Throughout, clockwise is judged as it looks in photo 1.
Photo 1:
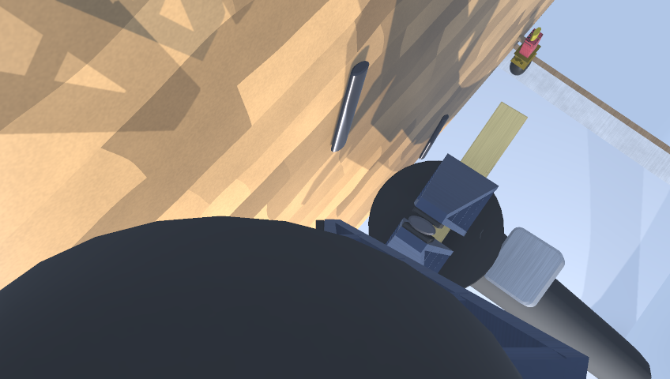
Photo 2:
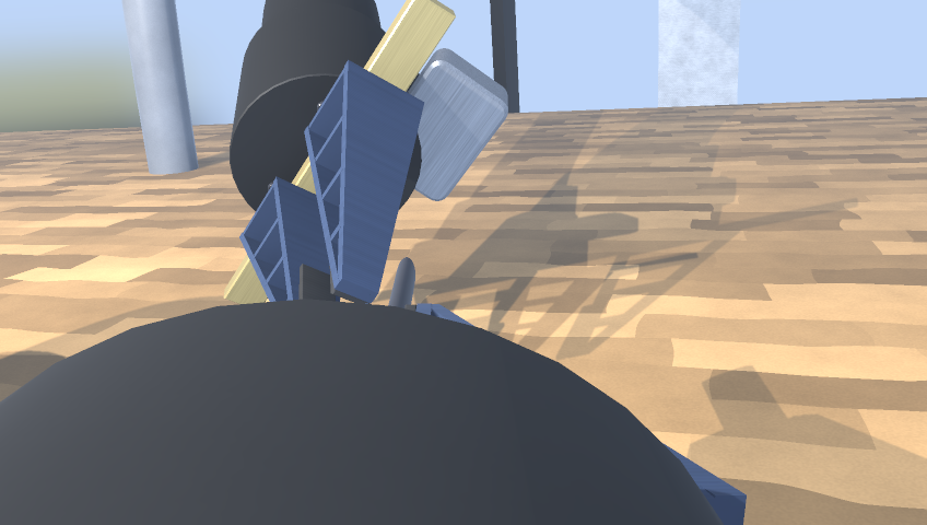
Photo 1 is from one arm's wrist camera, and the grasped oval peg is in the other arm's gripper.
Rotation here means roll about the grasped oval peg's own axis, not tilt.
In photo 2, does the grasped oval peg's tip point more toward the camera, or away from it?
away
